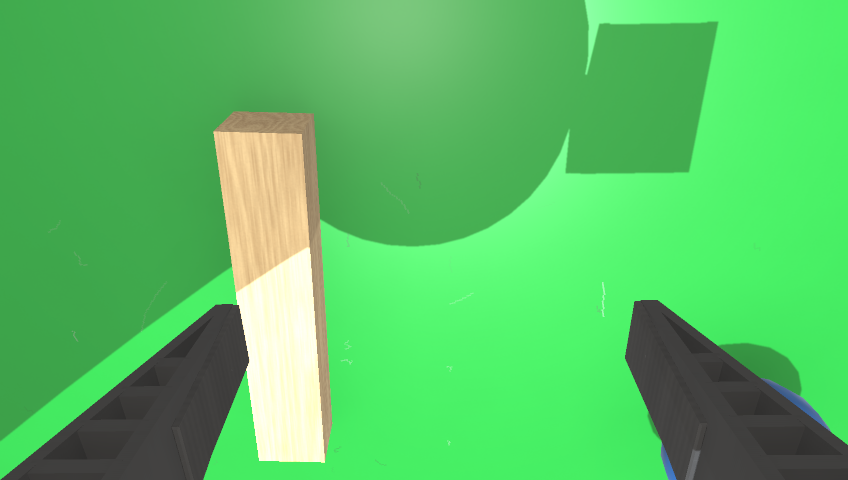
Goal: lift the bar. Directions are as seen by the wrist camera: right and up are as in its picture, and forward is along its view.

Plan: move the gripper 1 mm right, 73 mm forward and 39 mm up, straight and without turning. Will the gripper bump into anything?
Yes
